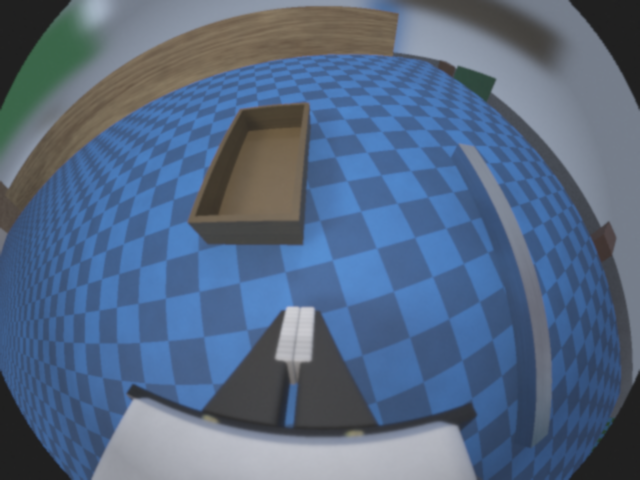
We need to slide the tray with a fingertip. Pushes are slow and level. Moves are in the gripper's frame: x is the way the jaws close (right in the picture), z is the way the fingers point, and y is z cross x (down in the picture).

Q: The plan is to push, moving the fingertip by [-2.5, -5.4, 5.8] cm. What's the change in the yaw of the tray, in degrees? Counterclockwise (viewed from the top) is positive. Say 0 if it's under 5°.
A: 0
